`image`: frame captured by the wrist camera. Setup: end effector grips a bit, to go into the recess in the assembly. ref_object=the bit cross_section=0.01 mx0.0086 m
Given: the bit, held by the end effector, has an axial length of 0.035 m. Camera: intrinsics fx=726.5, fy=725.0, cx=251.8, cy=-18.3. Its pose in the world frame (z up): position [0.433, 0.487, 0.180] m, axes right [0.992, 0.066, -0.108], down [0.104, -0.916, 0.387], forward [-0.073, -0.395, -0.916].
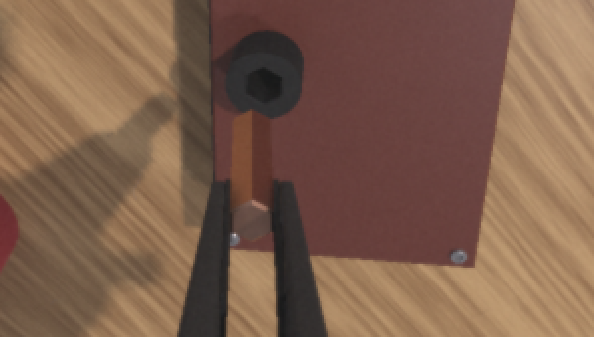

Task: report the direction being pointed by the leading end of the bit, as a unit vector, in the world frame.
[-0.11, -0.04, -0.99]
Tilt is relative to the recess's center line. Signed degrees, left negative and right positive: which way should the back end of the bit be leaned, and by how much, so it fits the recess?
-6°
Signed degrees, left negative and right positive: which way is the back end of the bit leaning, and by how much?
+6°
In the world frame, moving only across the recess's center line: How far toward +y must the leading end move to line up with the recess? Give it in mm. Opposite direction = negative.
0
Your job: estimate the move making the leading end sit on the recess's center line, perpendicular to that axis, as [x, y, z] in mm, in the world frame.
[0.9, -0.2, 0.0]
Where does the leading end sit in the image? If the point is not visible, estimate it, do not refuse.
(252, 126)
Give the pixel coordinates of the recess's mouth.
(263, 86)
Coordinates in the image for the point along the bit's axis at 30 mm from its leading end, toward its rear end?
(252, 207)
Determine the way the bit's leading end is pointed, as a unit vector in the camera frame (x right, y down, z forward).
[0.00, -0.36, 0.93]
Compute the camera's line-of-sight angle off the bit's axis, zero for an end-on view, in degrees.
32 degrees
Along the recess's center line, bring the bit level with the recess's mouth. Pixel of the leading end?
(260, 85)
